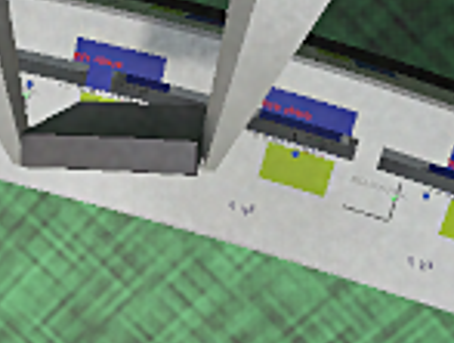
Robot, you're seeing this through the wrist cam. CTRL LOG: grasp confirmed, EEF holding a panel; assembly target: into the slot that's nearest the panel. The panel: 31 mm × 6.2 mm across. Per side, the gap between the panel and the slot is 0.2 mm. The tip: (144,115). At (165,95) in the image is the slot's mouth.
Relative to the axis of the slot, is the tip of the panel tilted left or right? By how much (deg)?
Left, 3°

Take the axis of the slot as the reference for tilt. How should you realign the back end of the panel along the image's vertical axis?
Tilt it down

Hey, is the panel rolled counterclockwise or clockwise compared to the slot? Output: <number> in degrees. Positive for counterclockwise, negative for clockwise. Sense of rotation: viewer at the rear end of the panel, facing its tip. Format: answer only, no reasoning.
12

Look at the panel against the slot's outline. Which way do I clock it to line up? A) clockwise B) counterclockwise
A

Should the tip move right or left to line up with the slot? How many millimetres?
0.0 mm

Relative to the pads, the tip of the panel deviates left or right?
Right
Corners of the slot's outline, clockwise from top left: (113,70), (224,98), (218,121), (108,92)
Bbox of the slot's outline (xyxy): [108, 70, 224, 121]
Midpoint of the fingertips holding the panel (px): (115,150)
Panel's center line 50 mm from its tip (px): (113,147)
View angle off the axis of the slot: 12°

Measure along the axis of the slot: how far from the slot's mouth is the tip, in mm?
Hard to tell from nearly end-on: probably 16 to 40 mm. A look from the side would help.
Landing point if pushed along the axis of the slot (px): (165,95)
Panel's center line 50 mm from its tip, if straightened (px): (96,161)
